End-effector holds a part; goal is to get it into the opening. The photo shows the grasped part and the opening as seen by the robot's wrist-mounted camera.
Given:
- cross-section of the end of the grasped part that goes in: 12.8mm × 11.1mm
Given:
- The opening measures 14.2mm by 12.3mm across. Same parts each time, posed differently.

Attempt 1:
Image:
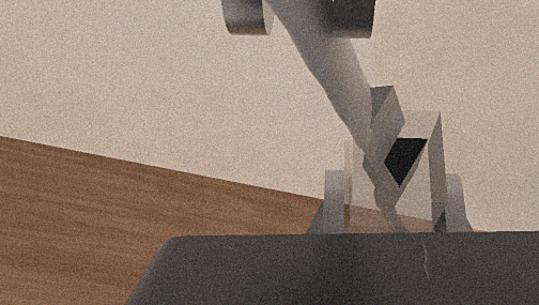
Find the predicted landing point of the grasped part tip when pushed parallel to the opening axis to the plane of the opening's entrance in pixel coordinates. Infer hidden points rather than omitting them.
[374, 153]

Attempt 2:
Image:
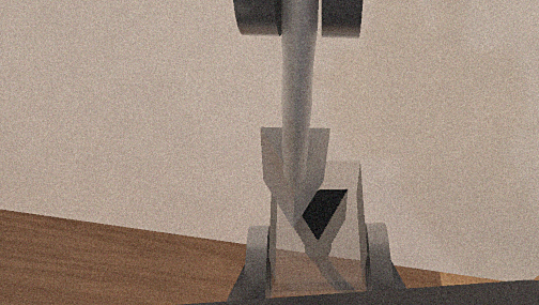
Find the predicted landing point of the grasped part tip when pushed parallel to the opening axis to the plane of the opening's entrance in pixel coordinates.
[295, 212]

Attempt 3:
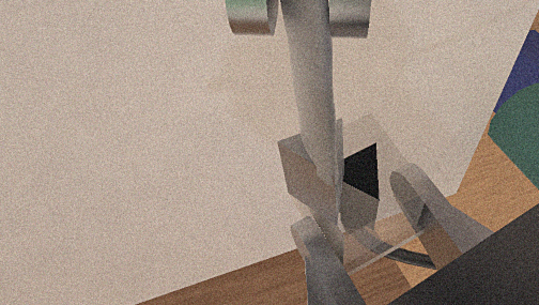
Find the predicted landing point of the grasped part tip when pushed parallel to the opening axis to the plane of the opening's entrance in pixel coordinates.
[323, 198]

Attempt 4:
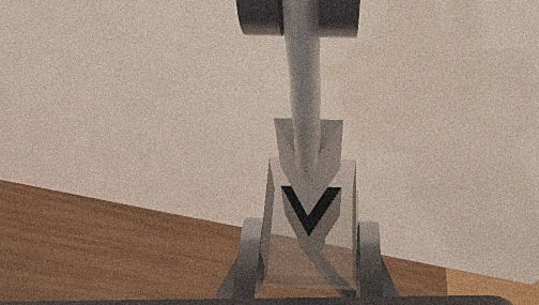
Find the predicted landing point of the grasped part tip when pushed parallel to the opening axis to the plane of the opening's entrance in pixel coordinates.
[310, 202]
